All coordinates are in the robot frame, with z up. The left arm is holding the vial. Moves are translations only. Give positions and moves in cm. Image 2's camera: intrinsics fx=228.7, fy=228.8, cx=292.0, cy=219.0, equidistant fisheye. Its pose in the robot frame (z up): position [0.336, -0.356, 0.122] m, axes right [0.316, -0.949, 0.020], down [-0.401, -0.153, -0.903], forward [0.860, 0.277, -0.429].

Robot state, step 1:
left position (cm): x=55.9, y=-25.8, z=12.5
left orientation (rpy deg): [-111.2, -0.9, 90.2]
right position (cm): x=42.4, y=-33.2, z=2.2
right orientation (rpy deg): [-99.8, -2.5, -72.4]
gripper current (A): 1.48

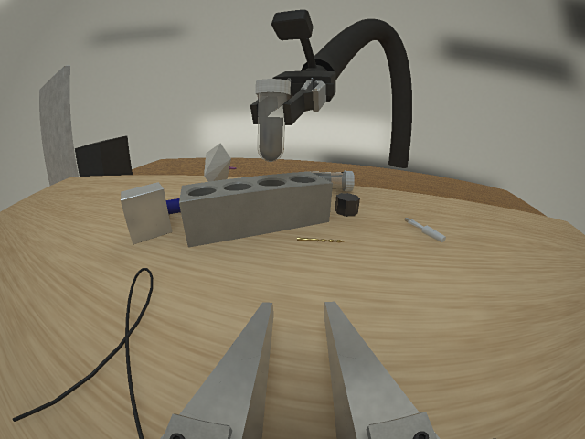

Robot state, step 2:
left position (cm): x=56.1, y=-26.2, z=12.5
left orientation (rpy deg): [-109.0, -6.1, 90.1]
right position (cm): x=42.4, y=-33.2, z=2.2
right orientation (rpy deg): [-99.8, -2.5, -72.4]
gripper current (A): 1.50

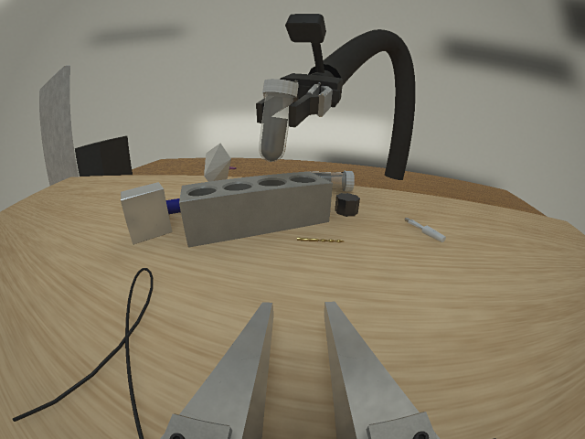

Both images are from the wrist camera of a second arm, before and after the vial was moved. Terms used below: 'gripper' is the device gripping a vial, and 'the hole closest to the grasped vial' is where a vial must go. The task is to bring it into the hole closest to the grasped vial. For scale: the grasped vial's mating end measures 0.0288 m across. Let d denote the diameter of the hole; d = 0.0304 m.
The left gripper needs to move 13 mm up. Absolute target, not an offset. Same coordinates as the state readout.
x=56.1, y=-26.2, z=13.8

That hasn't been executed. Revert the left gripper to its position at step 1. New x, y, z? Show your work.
Now at x=56.1, y=-26.2, z=12.5
Move by x=-0.2, y=0.4, z=0.0
x: 56.1 - 0.2 = 55.9
y: -26.2 + 0.4 = -25.8
z: 12.5 + 0.0 = 12.5
Answer: x=55.9, y=-25.8, z=12.5
